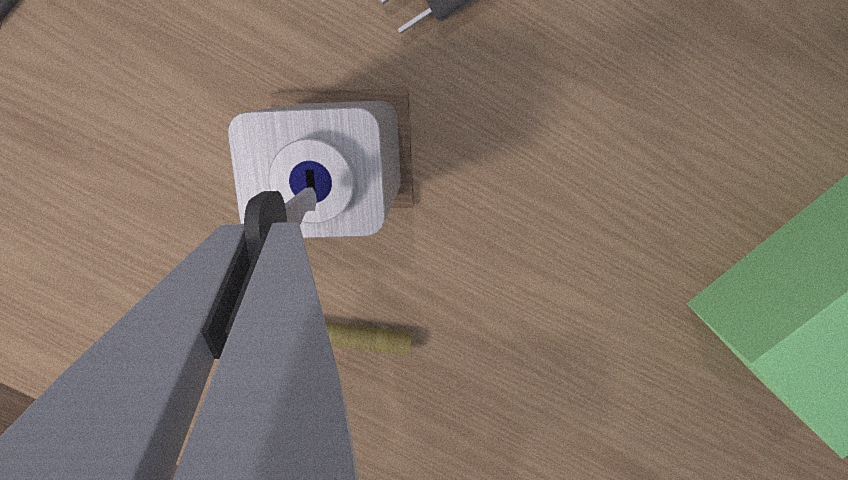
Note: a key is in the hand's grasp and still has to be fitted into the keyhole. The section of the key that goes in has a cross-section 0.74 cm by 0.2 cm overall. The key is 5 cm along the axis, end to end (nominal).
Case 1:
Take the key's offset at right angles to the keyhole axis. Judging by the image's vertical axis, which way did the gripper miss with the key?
Down
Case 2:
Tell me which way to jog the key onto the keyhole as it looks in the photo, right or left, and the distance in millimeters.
Left, 2 millimeters
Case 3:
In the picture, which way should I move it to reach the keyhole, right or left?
left
